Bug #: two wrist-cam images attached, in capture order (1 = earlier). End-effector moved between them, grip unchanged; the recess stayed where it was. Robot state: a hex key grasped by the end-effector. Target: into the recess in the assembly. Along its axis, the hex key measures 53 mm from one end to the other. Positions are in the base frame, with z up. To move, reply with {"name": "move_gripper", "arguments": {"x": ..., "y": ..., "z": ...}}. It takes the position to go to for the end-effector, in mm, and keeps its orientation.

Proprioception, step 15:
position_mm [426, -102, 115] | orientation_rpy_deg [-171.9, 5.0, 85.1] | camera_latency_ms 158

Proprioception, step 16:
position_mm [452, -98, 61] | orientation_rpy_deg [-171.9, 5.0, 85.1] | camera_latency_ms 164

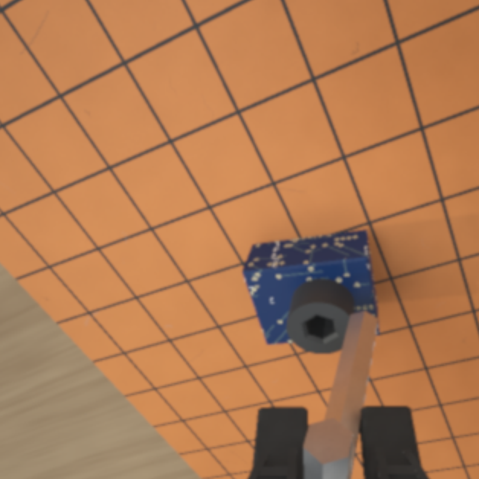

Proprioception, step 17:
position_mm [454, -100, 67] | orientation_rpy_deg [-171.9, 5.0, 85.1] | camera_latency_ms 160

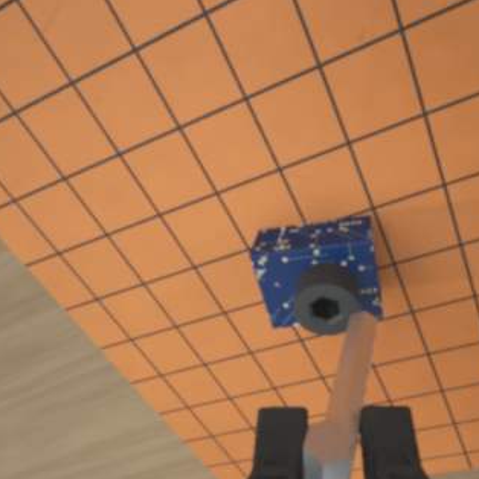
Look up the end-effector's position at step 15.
[426, -102, 115]
